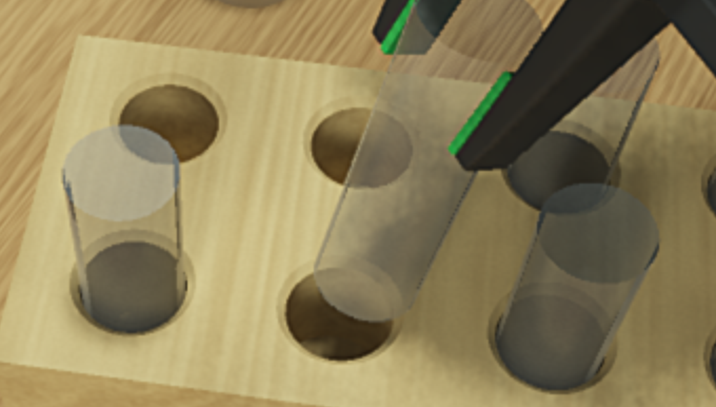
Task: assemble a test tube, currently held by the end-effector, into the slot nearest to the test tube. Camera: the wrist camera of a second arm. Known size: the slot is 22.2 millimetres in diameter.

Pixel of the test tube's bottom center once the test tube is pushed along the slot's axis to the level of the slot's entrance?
(361, 298)

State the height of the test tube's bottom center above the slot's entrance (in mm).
6

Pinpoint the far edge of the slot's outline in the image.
(347, 263)

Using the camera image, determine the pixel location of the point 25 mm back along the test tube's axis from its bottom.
(401, 195)

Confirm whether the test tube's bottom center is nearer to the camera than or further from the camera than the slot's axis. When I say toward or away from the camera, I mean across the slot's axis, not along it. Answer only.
further

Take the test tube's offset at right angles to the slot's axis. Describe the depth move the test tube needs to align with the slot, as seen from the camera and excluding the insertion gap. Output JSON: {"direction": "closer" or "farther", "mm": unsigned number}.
{"direction": "closer", "mm": 3}

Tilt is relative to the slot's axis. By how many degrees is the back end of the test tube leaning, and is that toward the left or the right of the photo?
9°, toward the right.

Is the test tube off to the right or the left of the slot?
It's off to the right.

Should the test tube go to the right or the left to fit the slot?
It should go to the left.

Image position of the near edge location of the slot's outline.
(332, 356)

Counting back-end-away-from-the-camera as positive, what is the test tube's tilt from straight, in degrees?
10 degrees

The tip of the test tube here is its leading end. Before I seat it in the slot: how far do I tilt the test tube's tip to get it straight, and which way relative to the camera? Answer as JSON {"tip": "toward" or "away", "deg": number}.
{"tip": "away", "deg": 10}

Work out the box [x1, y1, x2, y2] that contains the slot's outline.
[285, 262, 395, 356]

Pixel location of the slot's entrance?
(340, 308)

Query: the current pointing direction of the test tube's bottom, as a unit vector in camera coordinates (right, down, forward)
[-0.19, 0.58, 0.80]
